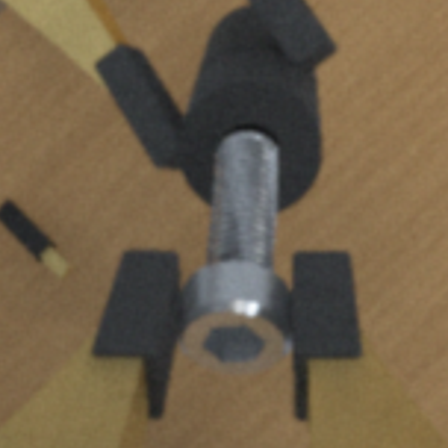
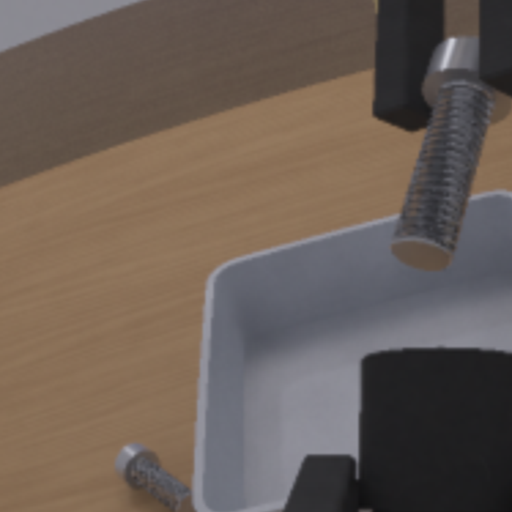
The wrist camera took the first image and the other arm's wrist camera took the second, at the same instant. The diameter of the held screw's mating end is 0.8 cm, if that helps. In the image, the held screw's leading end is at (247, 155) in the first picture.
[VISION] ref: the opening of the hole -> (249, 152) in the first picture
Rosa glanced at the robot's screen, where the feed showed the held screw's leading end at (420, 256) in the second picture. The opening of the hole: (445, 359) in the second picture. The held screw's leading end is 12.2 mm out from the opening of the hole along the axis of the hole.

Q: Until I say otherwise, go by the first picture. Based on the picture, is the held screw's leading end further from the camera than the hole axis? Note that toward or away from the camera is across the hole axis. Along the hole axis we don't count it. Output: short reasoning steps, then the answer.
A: The first picture: tip at (247, 155), hole at (249, 152)
The second picture: tip at (420, 256), hole at (445, 359)
Let g be the gap along the axis, d the offset away from the first picture's camera, and s the offset to the right in the first picture
s ≈ -0.2 mm
In the first picture it looks 0.3 mm out along the axis: 0.36 g + 0.93 d = 0.3
In the second picture it looks 12.5 mm out along the axis: 0.99 g - 0.09 d - 0.1 s = 12.5
Solving: g = 12.2 mm, d = -4.4 mm
Answer: No
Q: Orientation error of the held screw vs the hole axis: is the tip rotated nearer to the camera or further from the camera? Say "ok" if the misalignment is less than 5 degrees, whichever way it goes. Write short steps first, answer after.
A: If it were straight, the held screw would be seen about 21° from end-on
It's seen about 40° from end-on
Its back end leans 40 - 21 = 19° further from the camera, so its tip points nearer to the camera
Answer: Nearer
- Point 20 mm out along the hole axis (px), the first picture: (243, 211)
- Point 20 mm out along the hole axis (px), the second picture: (446, 202)
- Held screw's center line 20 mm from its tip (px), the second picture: (458, 126)
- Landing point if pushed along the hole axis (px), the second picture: (419, 355)
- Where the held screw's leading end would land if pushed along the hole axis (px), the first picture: (251, 123)
